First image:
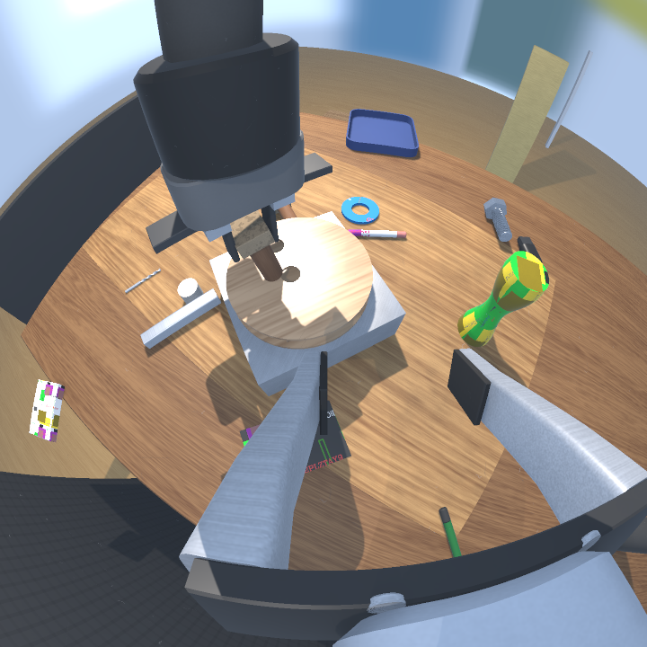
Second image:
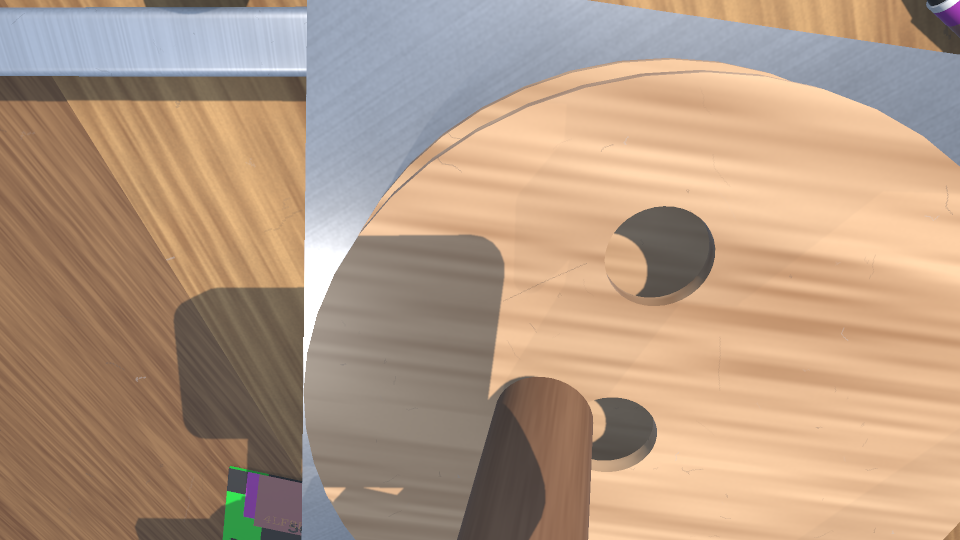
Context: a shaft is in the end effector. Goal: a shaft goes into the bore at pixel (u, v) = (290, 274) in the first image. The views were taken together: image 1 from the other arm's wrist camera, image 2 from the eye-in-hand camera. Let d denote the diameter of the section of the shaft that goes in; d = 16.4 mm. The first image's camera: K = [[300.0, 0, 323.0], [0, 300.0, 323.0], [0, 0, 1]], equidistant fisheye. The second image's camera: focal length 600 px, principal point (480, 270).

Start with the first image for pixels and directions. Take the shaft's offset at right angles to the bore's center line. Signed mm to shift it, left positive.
-13.6 mm
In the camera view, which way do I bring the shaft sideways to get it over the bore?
To the right
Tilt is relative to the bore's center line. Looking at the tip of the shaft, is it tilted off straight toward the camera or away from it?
Away
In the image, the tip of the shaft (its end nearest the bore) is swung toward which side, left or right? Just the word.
right
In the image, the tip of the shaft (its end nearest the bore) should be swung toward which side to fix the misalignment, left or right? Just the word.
left
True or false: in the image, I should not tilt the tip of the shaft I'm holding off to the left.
False
